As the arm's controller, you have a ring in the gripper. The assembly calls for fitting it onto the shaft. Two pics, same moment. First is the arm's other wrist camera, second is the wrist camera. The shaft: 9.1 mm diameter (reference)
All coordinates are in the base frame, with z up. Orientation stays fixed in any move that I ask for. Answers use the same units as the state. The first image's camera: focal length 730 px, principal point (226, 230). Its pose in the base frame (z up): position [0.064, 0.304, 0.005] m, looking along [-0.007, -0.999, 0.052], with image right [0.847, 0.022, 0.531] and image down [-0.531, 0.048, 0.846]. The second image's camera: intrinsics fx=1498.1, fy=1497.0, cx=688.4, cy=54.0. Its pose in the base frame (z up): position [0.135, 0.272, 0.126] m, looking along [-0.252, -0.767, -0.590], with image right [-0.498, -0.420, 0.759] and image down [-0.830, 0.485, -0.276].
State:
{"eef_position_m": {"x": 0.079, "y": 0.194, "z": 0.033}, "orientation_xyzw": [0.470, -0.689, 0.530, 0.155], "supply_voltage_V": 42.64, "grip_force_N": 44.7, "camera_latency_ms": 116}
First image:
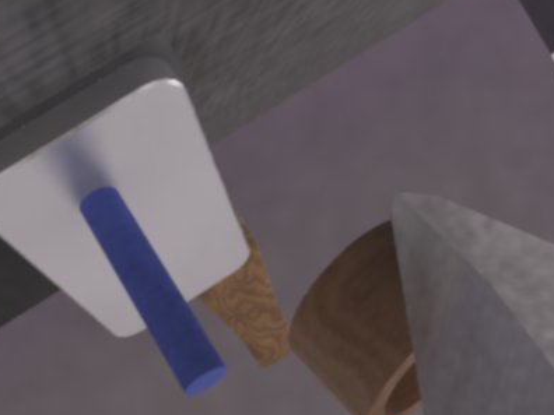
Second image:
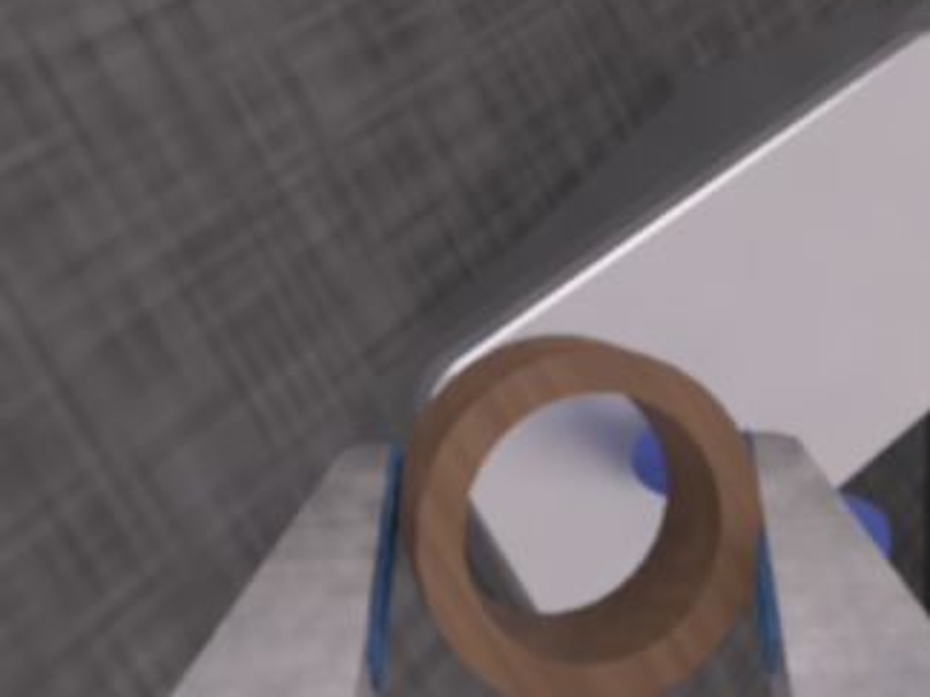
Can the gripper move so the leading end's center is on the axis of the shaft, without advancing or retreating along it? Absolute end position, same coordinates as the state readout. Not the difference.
{"x": 0.049, "y": 0.174, "z": 0.045}
